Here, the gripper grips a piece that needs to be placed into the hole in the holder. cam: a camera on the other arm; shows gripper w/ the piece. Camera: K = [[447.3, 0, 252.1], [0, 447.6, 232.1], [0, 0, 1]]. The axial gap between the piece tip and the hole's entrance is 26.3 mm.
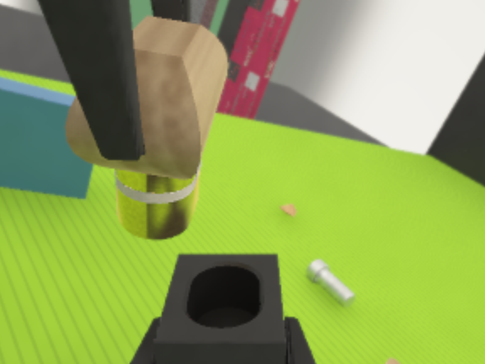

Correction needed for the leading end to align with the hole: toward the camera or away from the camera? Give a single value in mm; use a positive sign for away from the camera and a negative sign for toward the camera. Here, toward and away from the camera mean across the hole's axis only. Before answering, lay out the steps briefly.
Leading end at x=159, y=207, hole at x=224, y=291
Gap along the axis ≈ 26.3 mm
Pushed straight in, it lands at x=168, y=286
Its miss has a component of 9.2 px away from the camera
Scale that way ≈ 1.95 px/mm
Offset = 9.2 / 1.95 = 4.7 mm
So: -4.7
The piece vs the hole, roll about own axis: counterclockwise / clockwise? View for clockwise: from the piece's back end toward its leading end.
Clockwise
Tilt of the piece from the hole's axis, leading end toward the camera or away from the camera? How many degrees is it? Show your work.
If it were straight, the piece would be seen about 65° from end-on
It's seen about 54° from end-on
Its back end leans 65 - 54 = 11° toward the camera, so its leading end points away from the camera
So: Away, 11°
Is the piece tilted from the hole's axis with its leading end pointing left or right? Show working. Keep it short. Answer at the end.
Leading end at x=159, y=207
30 mm back along its center line: x=161, y=102
If it were straight, that would be at x=147, y=94
The difference has a component of 14.8 px right
At about 4.32 px/mm, that's 14.8 / 4.32 = 3.4 mm
Its back end leans asin(3.4 / 30) = 7° that way, so its leading end points left
So: Left
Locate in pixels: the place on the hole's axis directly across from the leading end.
x=221, y=211
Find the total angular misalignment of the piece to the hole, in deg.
13°
